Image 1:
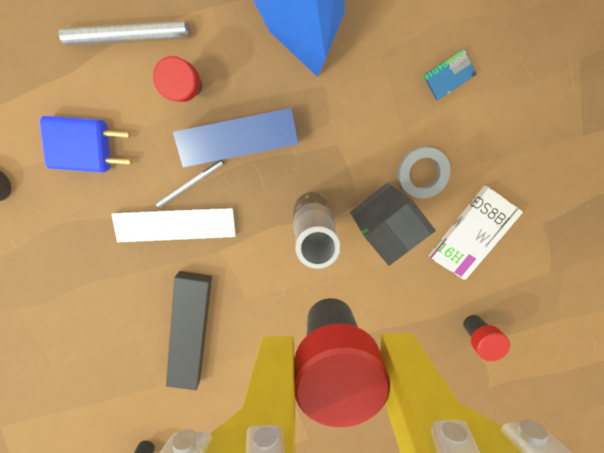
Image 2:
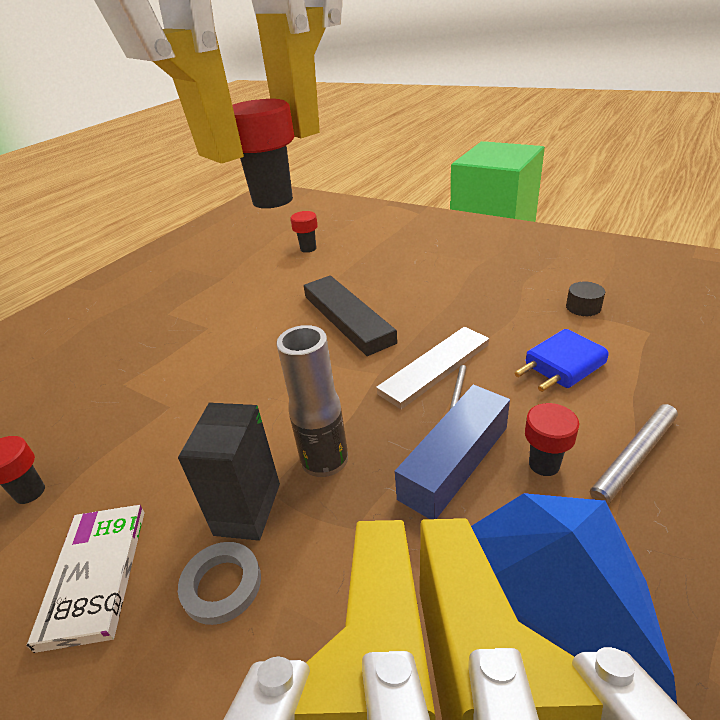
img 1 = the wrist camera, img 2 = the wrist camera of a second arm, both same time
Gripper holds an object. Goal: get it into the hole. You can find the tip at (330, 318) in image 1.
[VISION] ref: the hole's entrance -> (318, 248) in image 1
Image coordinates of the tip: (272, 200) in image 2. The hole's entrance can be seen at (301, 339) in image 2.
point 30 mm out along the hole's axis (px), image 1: (322, 270)
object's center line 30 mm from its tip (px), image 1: (340, 377)
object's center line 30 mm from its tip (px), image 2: (257, 122)
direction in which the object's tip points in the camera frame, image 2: [0.09, 0.79, 0.61]
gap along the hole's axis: 69.5 mm
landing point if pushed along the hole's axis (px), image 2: (299, 338)
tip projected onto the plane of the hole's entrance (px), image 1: (318, 250)

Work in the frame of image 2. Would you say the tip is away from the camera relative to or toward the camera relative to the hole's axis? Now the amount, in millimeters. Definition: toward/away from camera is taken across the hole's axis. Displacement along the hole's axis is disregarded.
away, 0.9 mm
